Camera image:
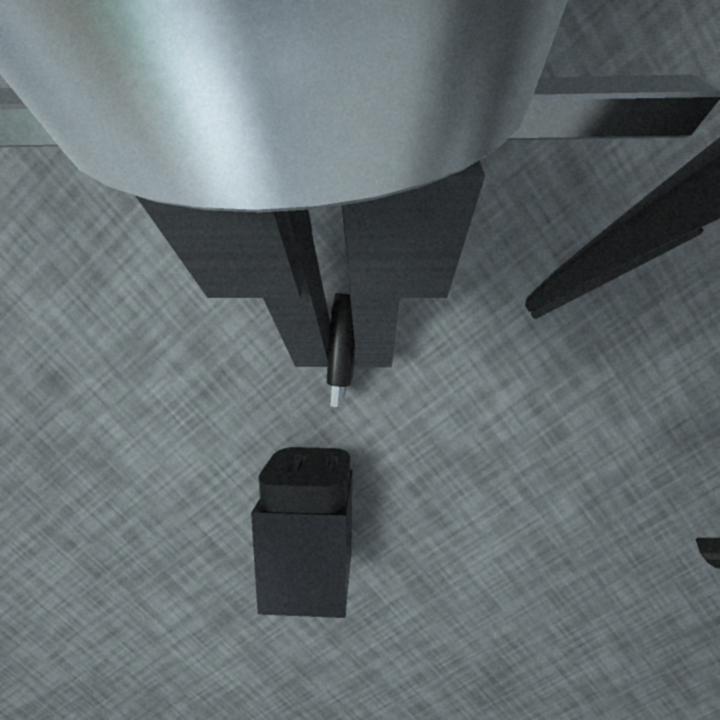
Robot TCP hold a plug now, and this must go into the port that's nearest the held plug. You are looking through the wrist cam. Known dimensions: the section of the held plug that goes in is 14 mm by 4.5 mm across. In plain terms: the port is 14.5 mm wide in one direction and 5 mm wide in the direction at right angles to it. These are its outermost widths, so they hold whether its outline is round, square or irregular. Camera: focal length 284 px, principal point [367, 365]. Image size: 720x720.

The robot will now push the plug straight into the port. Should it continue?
No. Tilt the plug's rear end 4 degrees left, pivoting on its tip. Shift the plug 3.1 mm left and 1.0 mm away from the camera. Then push it straight in.
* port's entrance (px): [331, 463]
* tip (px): [338, 401]
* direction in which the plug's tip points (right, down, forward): [-0.10, 0.97, 0.20]
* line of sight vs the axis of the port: 60 degrees
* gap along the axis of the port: 28.2 mm
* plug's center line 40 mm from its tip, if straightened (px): [338, 302]
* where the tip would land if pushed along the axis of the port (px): [338, 464]
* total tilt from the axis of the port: 4 degrees
